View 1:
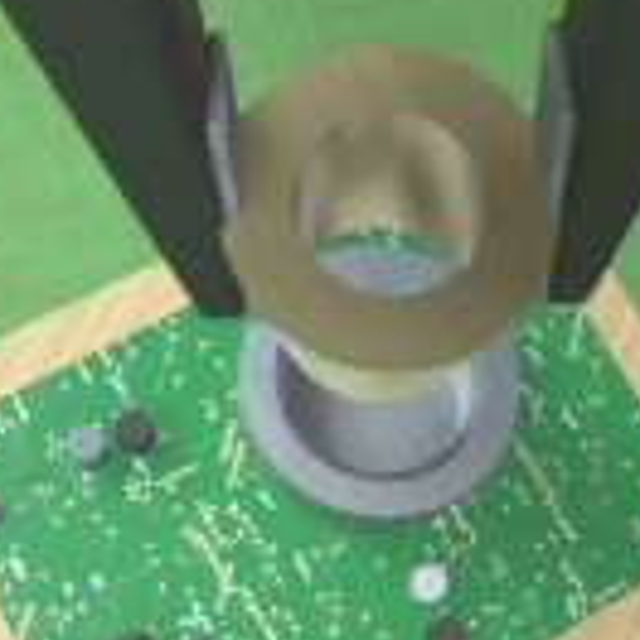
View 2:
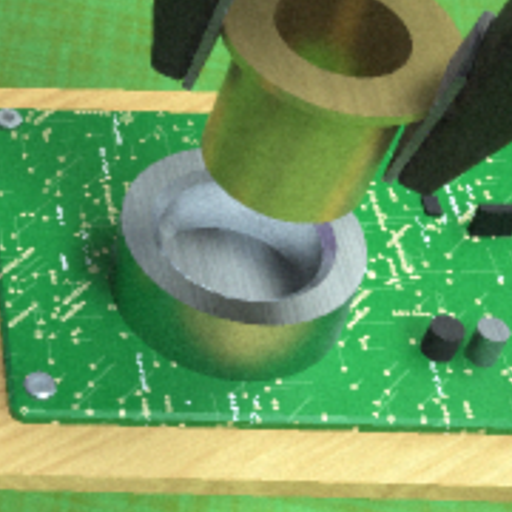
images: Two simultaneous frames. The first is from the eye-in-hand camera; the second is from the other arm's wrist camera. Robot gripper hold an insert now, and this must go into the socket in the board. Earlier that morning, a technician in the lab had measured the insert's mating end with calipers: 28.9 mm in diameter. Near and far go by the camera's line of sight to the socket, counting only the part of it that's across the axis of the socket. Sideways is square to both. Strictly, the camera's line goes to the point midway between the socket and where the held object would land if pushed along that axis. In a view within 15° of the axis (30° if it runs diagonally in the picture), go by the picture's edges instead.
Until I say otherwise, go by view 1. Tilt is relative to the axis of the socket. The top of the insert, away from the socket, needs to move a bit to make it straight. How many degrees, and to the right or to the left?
4° to the right
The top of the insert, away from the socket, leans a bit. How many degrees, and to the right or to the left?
4° to the left
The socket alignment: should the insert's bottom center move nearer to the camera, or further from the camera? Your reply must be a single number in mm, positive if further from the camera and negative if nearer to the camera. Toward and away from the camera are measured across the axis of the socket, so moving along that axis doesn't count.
-2.2
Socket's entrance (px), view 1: (382, 378)
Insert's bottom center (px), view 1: (379, 301)
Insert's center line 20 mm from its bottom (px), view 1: (386, 242)
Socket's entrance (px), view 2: (242, 231)
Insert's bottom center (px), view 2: (283, 160)
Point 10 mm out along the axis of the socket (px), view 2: (254, 194)
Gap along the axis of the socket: 23.6 mm
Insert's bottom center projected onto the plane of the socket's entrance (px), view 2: (254, 251)
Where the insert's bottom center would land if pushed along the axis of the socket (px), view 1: (360, 355)
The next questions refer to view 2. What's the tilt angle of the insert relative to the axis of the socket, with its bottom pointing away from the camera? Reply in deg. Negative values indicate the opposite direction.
0
